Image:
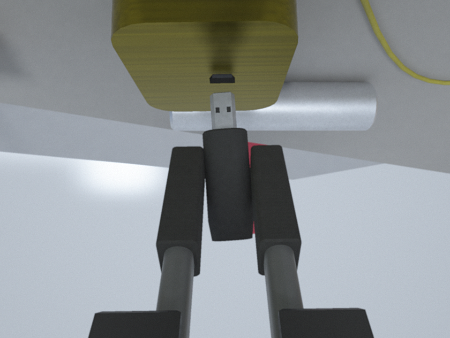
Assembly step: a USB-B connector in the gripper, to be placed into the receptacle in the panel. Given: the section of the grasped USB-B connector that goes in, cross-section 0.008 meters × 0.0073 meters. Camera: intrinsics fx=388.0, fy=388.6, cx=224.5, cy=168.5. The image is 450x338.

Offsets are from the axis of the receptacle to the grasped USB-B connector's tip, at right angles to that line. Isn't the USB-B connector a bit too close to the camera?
No

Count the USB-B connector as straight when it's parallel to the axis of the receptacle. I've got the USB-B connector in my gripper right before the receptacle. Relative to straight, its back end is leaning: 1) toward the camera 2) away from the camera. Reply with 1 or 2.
2

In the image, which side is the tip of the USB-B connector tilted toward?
Left

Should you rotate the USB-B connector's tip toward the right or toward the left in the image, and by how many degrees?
Toward the right, 3.1°
